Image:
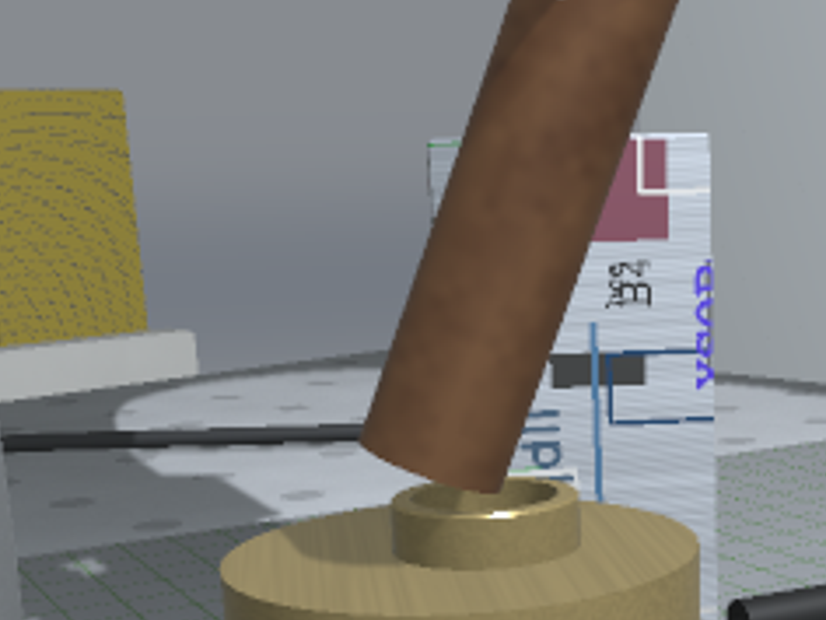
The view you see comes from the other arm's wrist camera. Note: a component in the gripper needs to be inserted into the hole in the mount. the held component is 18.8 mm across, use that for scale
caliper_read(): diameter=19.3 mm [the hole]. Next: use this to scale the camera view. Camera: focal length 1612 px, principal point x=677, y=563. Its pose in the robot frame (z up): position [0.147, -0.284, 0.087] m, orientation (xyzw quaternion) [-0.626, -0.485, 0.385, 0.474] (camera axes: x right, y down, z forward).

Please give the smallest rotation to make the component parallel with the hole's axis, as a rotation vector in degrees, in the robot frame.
[22, -2, 0]
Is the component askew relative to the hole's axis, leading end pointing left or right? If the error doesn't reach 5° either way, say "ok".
Left
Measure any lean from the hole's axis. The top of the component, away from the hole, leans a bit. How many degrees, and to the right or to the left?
22° to the right
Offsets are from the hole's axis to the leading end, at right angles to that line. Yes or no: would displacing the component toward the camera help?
No
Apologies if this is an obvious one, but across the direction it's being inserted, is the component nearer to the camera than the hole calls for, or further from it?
nearer
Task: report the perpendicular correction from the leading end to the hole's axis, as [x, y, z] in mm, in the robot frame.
[-4.8, 7.2, 0.0]
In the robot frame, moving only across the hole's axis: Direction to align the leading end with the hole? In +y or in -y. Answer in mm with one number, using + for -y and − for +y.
-7
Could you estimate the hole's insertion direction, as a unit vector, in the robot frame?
[0.00, 0.00, -1.00]
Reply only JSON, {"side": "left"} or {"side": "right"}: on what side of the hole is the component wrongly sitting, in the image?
{"side": "left"}
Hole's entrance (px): x=484, y=494
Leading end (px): x=430, y=465
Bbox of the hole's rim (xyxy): [410, 479, 558, 510]
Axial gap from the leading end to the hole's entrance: 5 mm
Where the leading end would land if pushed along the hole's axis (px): x=432, y=506
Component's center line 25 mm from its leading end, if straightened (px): x=417, y=263
